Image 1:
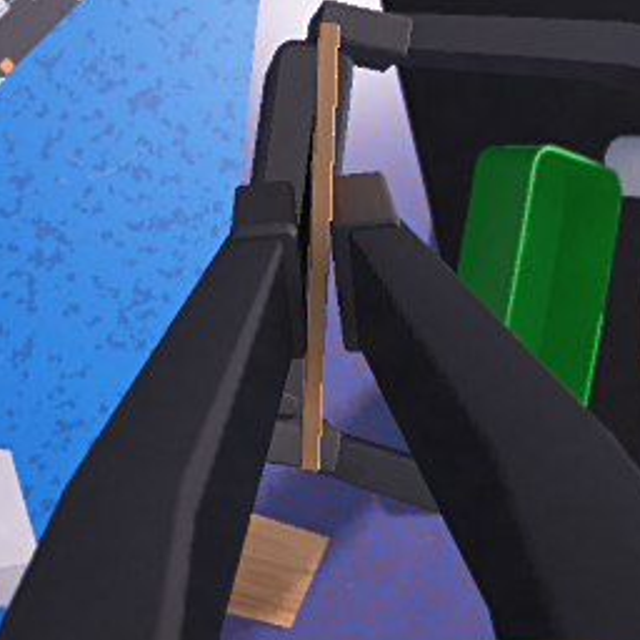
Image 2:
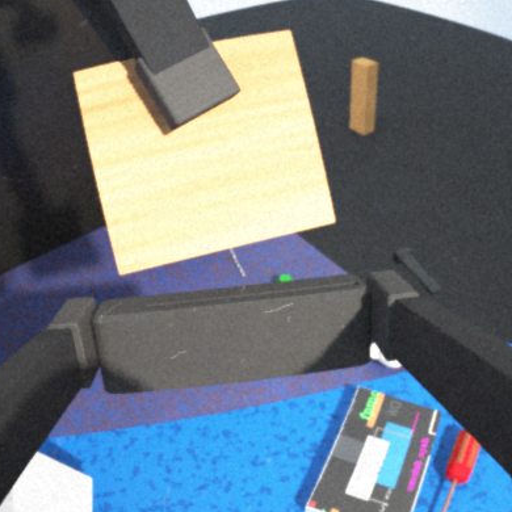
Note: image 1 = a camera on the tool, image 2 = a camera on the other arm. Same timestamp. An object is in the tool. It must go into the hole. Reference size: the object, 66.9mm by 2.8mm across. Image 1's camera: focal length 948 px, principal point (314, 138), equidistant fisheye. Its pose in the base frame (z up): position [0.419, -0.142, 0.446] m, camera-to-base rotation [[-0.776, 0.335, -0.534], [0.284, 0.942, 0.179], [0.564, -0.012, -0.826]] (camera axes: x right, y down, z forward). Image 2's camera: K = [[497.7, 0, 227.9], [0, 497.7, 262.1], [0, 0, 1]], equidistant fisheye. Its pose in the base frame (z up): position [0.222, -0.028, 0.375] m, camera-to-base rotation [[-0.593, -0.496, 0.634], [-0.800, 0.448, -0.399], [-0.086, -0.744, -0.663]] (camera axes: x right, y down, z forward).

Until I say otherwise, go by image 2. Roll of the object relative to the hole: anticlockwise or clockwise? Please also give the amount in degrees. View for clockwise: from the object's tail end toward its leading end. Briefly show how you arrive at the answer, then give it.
Across its leading end, its midline runs from (120, 274) to (333, 222)
Matched to the hole, that would run from (121, 273) to (336, 222)
So it's rolled about 5° anticlockwise
Final answer: anticlockwise, 5°
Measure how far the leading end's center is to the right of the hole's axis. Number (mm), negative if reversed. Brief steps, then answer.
Leading end at (229, 247), hole at (253, 295)
Gap along the axis ≈ 15.7 mm
Pushed straight in, it lands at (234, 297)
Its miss has a component of 19.4 px to the left
Scale that way ≈ 3.26 px/mm
Offset = 19.4 / 3.26 = 6.0 mm
Final answer: -6.0
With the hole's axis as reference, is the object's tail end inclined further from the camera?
yes
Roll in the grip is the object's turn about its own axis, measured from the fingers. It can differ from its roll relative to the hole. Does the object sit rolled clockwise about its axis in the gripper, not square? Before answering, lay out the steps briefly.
Across its leading end, its midline runs from (120, 274) to (333, 222)
Square in the fingers, that would run from (120, 276) to (327, 221)
So it's rolled about 8° clockwise
Final answer: yes
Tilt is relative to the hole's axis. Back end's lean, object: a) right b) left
b
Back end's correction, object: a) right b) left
a
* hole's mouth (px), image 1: (309, 200)
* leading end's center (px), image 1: (315, 223)
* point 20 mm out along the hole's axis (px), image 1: (322, 193)
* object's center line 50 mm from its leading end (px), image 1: (318, 244)
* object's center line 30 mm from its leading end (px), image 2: (206, 148)
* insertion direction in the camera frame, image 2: [0.09, 0.96, 0.25]
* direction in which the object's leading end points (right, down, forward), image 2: [0.22, 0.96, 0.14]
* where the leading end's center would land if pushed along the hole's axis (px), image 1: (306, 226)
